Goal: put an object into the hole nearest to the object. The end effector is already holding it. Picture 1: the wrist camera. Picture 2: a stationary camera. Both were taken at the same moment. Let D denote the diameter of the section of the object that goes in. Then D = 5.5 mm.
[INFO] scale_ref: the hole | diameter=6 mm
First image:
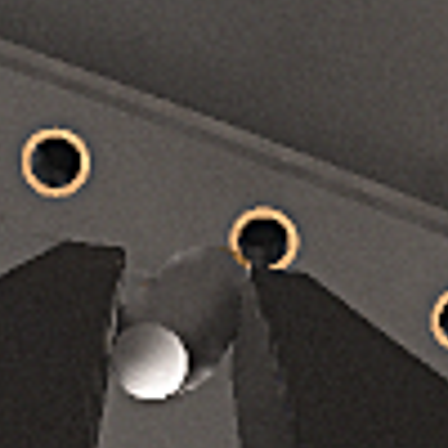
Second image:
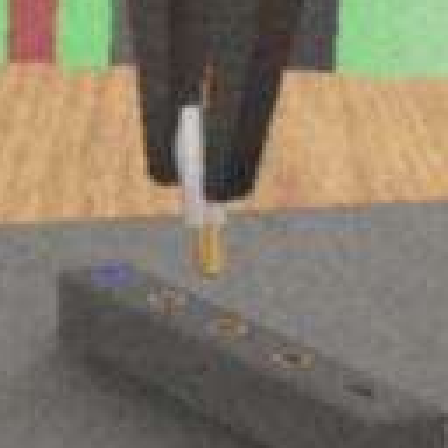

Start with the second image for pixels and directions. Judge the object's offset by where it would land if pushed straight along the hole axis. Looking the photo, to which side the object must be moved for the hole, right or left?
Right
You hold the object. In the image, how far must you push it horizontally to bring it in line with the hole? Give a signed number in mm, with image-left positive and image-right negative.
-4.1 mm
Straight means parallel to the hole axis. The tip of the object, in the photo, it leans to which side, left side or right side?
right
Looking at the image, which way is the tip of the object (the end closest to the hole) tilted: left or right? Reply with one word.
right
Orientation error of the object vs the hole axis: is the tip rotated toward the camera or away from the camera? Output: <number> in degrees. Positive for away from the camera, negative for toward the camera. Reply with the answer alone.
-7
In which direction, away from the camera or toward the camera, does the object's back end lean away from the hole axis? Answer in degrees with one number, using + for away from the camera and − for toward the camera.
7
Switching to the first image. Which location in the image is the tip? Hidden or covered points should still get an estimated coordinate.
(224, 271)
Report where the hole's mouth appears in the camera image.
(263, 241)
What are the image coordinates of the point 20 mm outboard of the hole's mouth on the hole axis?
(269, 284)
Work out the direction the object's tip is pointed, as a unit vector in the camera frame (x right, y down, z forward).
[0.21, -0.20, 0.96]
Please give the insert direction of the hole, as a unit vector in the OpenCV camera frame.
[0.04, -0.23, 0.97]
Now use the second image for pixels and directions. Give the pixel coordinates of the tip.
(210, 275)
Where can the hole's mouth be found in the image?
(227, 327)
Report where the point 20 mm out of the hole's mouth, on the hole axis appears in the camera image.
(231, 234)
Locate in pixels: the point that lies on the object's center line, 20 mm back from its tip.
(202, 178)
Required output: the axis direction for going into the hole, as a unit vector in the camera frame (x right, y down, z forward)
[-0.04, 0.90, 0.44]
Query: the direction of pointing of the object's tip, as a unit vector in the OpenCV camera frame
[0.08, 0.94, 0.33]
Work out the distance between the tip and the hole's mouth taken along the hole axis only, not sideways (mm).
10.6 mm
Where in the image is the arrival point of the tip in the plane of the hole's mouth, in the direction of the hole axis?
(208, 324)
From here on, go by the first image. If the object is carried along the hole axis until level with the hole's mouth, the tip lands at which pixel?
(224, 249)
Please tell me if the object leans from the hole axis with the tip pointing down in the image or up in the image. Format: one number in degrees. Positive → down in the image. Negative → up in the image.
1
